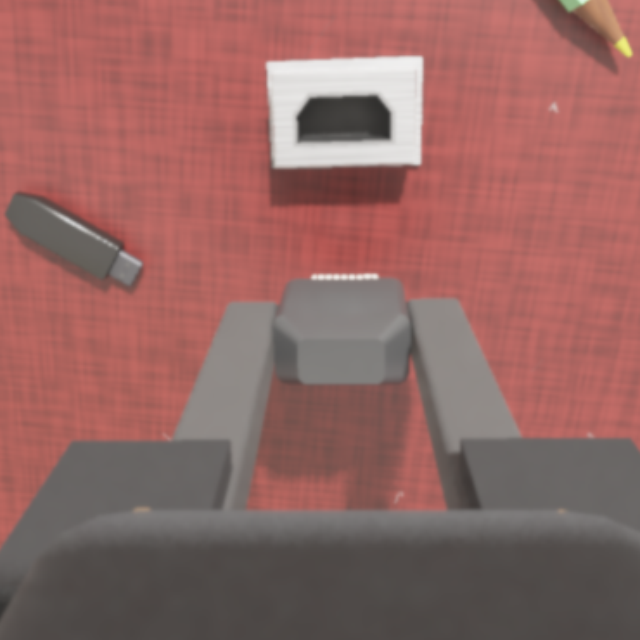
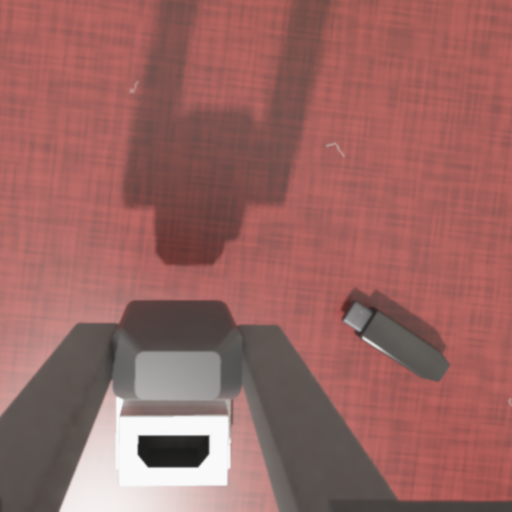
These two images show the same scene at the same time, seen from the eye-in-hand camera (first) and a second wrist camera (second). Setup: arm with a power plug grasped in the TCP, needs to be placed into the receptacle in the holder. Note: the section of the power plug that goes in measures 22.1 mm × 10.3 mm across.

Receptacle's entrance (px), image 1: [343, 118]
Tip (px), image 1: [344, 295]
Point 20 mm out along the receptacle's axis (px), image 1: [341, 128]
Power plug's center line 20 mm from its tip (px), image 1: [343, 324]
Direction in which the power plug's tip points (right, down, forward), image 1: [0.08, -0.34, 0.94]
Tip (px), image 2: [176, 317]
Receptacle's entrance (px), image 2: [173, 451]
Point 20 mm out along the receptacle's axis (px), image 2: [173, 497]
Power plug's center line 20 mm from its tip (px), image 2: [177, 340]
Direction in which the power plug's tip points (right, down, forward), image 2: [-0.04, -0.03, 1.00]
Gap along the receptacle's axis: 3.9 mm
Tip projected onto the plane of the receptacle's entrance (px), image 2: [176, 313]
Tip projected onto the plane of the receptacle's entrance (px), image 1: [344, 290]
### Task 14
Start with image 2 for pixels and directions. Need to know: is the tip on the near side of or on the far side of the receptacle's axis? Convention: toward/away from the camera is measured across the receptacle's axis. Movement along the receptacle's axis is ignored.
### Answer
Near side
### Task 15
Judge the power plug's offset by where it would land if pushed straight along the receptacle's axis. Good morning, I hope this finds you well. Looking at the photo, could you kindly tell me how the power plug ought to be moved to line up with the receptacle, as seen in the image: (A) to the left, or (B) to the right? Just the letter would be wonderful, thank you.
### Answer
A
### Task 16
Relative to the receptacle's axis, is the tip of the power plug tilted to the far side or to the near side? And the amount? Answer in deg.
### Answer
0 deg
